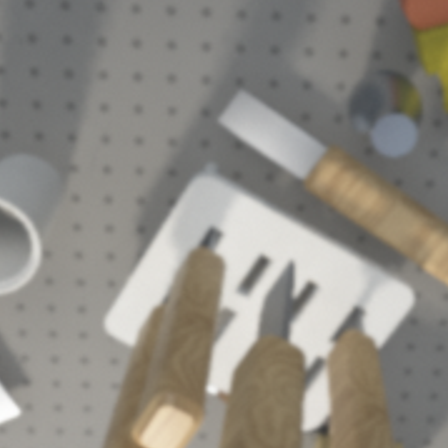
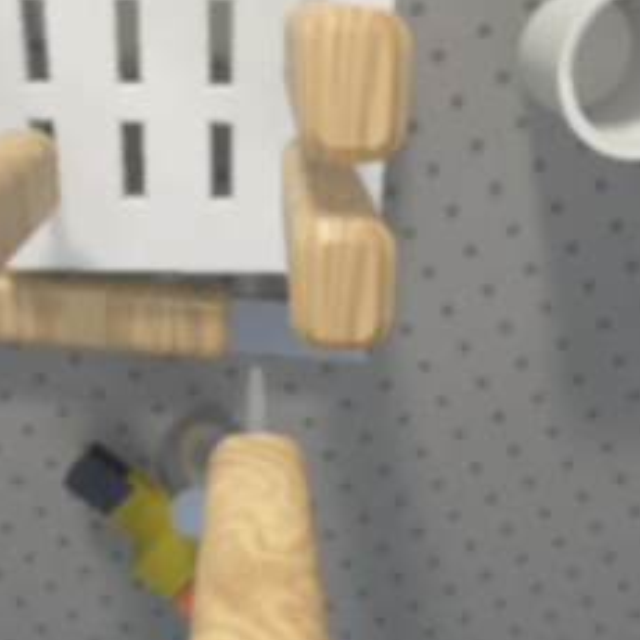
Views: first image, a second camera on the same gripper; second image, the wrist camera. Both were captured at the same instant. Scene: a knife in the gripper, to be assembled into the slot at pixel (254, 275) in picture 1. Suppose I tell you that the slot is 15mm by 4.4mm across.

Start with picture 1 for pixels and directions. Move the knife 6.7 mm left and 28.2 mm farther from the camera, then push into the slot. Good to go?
No. Swing the knife's back end 3° right and 4° closer to the camera, pivoting on its tip. Then make that move, and guide it straight in.

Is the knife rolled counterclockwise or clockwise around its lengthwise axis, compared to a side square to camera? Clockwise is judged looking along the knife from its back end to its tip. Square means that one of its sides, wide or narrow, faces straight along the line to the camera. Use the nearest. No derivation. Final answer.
Clockwise
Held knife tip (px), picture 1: (279, 278)
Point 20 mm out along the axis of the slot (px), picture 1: (251, 309)
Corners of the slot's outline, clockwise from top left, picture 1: (260, 253), (273, 260), (247, 297), (235, 290)
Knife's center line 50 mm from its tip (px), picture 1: (262, 425)
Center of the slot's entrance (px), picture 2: (221, 163)
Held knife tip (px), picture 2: (256, 404)
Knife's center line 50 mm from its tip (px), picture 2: (257, 559)
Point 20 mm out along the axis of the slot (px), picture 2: (216, 182)
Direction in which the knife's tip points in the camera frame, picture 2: [-0.01, -0.34, 0.94]
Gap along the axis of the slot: 52.5 mm
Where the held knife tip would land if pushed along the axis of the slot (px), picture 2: (257, 302)
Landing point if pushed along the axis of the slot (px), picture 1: (281, 192)
